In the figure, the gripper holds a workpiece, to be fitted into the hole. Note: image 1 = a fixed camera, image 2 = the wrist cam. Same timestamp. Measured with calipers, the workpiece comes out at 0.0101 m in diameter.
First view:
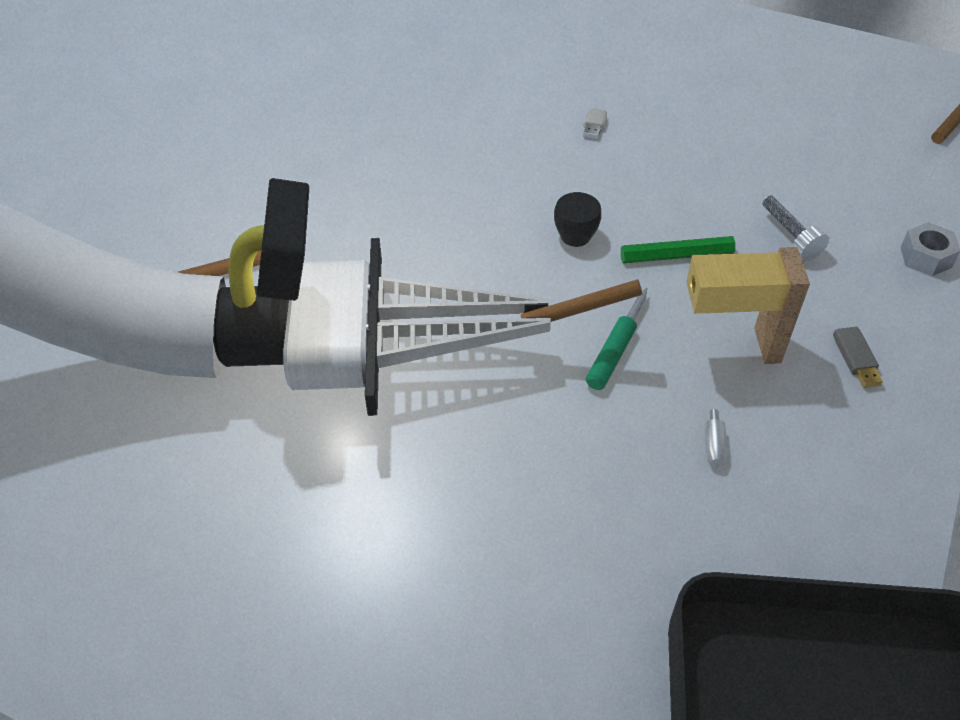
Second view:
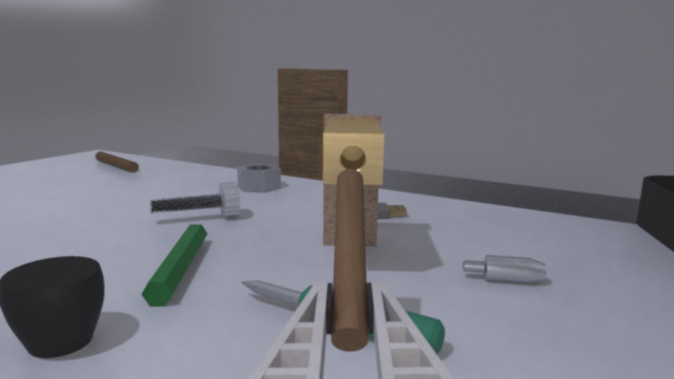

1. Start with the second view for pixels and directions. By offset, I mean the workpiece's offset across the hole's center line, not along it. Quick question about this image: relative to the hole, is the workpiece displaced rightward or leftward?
It's displaced leftward.
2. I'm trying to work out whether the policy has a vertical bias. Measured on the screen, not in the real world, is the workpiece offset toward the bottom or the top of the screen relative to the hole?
Bottom
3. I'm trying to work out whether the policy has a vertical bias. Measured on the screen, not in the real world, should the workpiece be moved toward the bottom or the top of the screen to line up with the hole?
Top
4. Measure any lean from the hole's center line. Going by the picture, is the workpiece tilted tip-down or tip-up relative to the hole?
tip-up
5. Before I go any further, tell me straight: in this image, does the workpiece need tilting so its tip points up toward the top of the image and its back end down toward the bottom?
No
